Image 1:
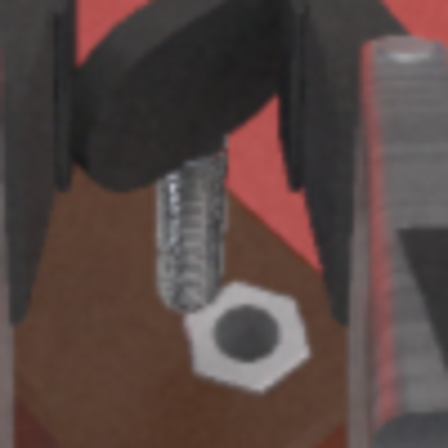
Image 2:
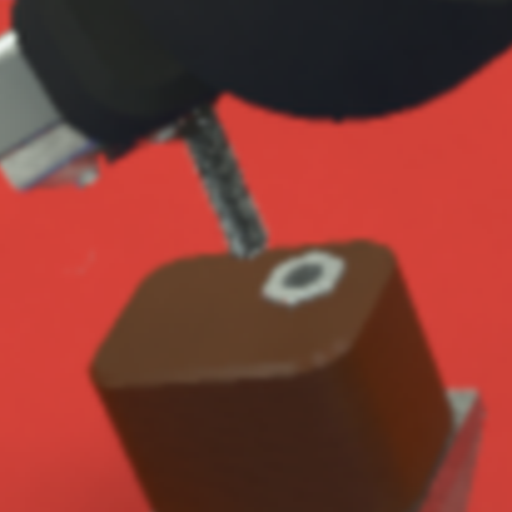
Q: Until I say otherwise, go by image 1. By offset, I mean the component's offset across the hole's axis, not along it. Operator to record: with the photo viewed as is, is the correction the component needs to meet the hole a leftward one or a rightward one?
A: Rightward
